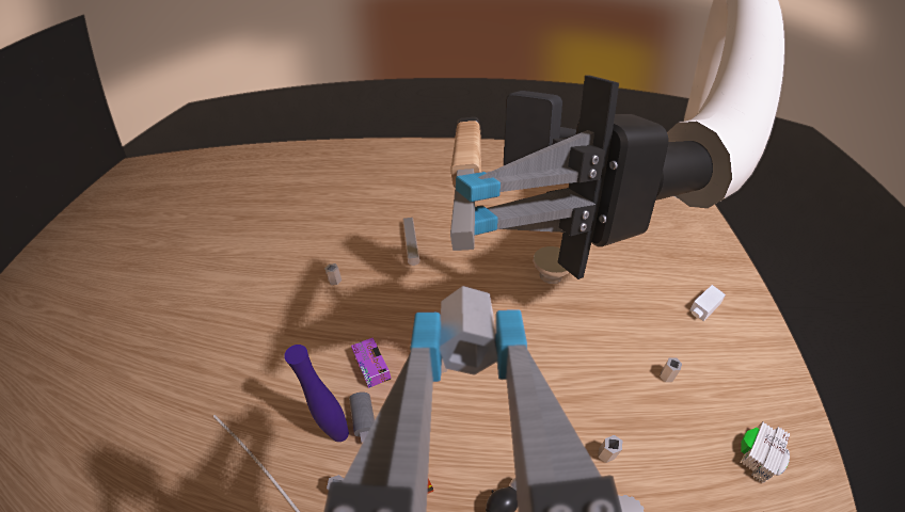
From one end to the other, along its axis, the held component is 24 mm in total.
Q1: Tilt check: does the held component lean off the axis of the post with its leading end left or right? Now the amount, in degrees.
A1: left, 2°

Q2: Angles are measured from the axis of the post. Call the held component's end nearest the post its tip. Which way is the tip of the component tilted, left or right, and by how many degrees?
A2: Left, 2 degrees

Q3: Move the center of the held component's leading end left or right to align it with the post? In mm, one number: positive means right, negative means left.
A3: -3.4

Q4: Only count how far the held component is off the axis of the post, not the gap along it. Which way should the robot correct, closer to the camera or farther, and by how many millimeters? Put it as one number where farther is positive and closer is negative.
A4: -2.0 mm

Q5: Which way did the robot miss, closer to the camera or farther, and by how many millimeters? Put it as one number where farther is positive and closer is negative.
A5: +2.0 mm

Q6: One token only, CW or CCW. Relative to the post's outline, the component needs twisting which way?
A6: CCW

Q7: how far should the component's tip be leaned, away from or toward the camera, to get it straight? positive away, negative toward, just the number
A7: -7°

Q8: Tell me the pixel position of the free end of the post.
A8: (462, 241)

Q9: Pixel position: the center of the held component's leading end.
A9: (467, 307)

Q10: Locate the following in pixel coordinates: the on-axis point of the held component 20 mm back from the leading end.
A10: (468, 345)

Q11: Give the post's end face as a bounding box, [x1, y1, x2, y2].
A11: [449, 231, 474, 251]

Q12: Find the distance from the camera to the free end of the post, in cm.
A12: 17.3 cm

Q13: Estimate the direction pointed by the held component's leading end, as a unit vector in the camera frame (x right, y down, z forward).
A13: [0.01, -0.50, 0.86]

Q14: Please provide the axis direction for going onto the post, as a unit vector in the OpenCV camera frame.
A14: [0.05, -0.61, 0.79]

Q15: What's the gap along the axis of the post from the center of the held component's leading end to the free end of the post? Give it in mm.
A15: 38.2 mm

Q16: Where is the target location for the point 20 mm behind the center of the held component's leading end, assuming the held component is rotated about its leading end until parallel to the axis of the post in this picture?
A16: (466, 350)

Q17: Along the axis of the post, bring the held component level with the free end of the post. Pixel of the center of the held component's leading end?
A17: (470, 245)
